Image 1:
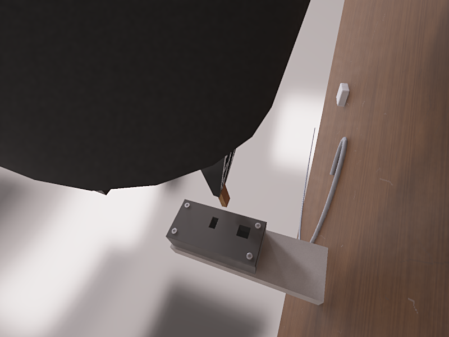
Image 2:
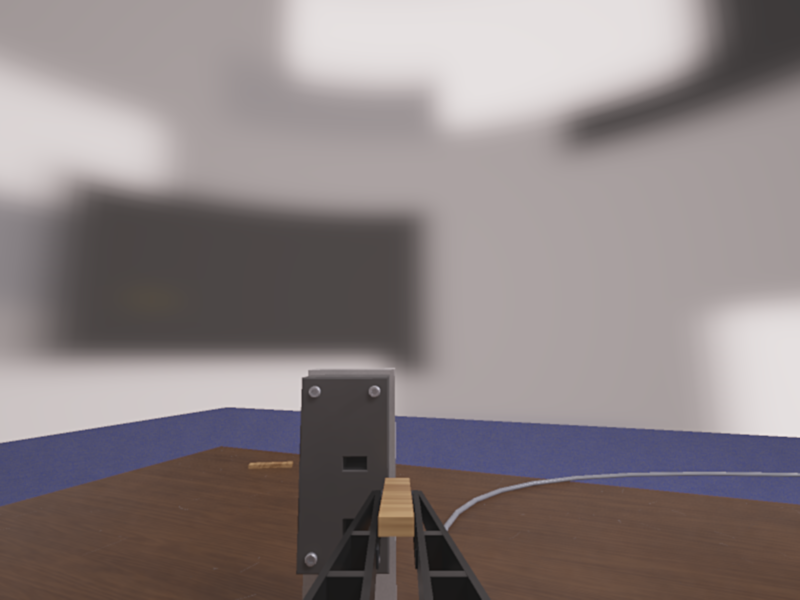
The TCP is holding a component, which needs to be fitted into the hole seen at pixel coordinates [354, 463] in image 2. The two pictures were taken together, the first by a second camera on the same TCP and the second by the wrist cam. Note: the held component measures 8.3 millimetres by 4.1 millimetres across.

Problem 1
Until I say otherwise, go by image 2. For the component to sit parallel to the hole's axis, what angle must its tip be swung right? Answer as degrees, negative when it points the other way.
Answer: -1

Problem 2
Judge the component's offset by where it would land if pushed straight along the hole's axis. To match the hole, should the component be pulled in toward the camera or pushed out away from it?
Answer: Pulled in

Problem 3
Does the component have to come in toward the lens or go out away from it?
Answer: in

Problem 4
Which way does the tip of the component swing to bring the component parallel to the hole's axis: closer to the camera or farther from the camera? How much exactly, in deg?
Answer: 6° closer

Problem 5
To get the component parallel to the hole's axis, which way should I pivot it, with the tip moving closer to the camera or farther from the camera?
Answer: closer

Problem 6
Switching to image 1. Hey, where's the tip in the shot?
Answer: (226, 202)

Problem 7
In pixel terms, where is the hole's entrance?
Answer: (213, 222)

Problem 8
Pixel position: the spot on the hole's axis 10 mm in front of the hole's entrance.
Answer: (211, 217)

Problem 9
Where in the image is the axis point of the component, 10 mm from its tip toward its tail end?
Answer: (223, 195)

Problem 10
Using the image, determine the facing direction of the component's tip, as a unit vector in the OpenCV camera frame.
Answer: [0.21, 0.62, 0.76]

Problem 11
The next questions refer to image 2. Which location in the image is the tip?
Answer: (397, 484)

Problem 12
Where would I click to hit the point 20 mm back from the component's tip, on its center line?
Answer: (397, 497)

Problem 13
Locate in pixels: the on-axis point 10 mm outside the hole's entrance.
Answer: (351, 471)

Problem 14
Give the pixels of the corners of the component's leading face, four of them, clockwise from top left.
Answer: (385, 477), (409, 477), (409, 490), (385, 490)

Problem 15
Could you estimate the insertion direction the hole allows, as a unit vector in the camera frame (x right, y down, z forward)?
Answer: [0.00, 0.14, 0.99]

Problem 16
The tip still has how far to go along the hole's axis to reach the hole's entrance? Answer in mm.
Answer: 6.9 mm

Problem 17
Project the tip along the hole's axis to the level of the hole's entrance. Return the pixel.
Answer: (397, 478)

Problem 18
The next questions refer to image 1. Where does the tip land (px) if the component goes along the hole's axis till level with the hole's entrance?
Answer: (227, 206)
